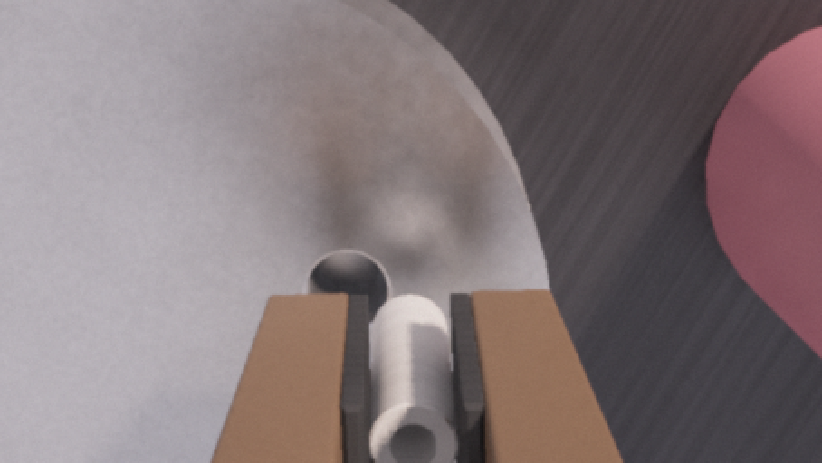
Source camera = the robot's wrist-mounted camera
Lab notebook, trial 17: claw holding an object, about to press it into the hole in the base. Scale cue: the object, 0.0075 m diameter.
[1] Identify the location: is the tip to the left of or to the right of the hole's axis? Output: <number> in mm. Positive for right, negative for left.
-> 7

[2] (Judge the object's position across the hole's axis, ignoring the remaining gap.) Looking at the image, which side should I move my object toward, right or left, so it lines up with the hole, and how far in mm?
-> Left, 7 mm

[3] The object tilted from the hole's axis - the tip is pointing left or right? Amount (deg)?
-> 0°

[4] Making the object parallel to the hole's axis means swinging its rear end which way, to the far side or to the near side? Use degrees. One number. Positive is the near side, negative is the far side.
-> 0
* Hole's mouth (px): [347, 292]
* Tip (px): [409, 330]
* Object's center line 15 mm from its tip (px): [412, 401]
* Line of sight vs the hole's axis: 23°
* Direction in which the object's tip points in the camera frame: [0.03, -0.14, 0.99]
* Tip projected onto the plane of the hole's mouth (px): [408, 294]
